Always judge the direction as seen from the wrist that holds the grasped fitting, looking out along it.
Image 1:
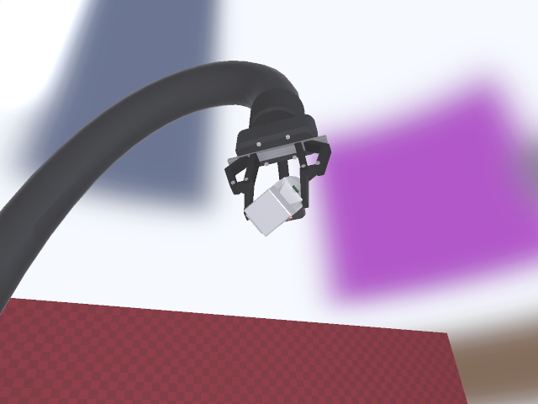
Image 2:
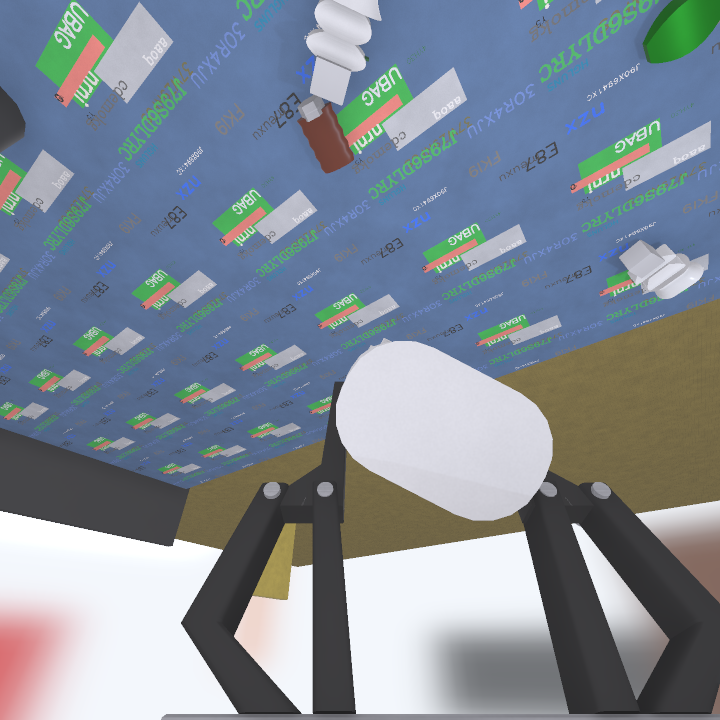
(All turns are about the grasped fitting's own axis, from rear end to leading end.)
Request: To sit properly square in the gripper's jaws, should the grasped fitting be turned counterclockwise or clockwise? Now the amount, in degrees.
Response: Counterclockwise, 27.5°

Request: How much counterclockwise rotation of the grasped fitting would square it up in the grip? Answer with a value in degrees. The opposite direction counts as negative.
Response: +27.5
